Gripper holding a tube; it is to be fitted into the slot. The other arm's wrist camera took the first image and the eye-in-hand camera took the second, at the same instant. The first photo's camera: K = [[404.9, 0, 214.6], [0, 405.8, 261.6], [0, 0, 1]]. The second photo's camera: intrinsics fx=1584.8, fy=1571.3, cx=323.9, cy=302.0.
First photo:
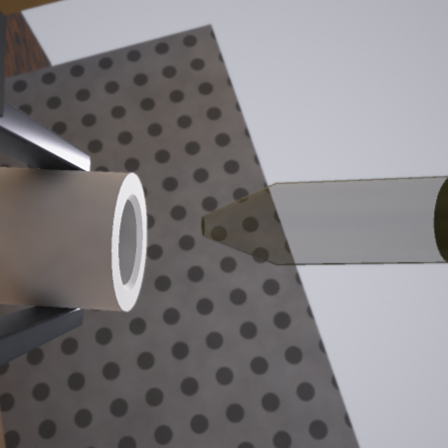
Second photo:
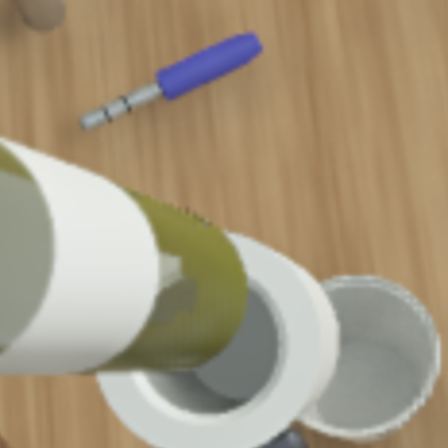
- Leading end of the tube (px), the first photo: [203, 226]
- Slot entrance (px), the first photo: [132, 242]
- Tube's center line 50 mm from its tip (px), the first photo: [393, 221]
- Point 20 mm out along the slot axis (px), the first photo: [207, 246]
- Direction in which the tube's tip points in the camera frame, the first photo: [-0.99, 0.01, 0.14]
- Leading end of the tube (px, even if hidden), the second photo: [203, 297]
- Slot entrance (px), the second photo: [206, 344]
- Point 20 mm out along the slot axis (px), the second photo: [188, 345]
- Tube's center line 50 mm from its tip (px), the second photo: [97, 278]
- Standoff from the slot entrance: 18 mm
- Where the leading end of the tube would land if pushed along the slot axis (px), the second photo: [218, 299]
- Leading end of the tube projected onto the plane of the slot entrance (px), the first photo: [137, 223]
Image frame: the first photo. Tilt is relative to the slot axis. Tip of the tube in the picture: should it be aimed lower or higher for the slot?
higher
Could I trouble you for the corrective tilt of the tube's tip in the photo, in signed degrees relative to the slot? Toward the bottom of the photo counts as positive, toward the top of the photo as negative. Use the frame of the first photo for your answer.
-4.2°
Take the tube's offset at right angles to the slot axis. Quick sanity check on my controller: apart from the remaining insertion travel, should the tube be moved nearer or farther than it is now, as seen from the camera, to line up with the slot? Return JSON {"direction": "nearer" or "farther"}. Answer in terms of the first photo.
{"direction": "nearer"}
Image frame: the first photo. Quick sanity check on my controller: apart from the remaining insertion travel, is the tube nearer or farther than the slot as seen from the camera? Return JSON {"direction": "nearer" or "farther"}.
{"direction": "farther"}
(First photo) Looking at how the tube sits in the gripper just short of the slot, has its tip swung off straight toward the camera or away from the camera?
Its tip has swung 5.3° away from the camera.
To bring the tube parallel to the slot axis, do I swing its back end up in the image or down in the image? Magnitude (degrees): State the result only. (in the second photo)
Down, 1.4°
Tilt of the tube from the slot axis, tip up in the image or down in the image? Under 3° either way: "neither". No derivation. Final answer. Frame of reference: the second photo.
neither
